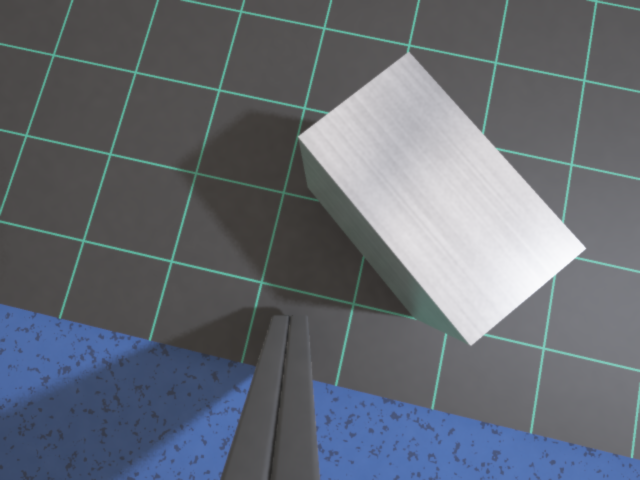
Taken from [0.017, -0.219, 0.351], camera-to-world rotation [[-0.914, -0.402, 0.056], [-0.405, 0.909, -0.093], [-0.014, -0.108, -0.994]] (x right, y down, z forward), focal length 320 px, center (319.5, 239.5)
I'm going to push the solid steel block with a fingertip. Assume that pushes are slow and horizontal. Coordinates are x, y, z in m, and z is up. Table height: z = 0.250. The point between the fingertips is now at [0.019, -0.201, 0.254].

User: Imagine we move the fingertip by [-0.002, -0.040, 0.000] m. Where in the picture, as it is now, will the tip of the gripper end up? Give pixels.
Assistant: [352, 208]

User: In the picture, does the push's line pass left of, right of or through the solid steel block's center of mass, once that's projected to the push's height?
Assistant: Left of it

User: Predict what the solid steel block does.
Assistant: It slides, and turns clockwise by about 25° (seen from above).

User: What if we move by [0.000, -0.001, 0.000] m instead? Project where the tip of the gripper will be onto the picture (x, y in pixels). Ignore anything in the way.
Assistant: [292, 326]
